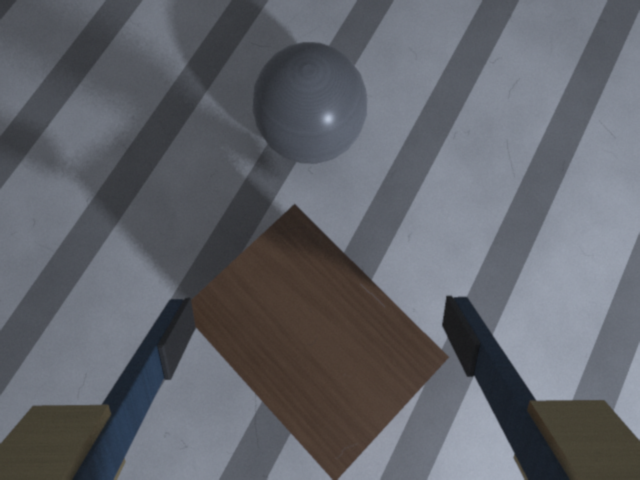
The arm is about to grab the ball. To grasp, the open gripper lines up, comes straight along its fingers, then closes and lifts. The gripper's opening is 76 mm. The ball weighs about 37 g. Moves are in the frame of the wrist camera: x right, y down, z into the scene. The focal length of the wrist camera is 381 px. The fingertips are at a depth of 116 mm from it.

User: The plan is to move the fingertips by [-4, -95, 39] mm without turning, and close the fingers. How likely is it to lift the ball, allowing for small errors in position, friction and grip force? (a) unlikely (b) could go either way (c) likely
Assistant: b
